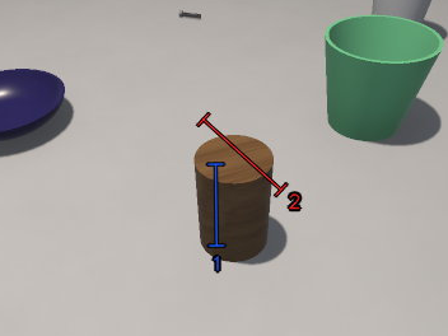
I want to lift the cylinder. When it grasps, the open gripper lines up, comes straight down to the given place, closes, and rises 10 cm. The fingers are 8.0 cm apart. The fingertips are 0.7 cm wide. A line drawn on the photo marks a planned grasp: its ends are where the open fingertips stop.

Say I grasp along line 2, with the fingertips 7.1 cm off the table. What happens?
The fingers miss it, and close on air.
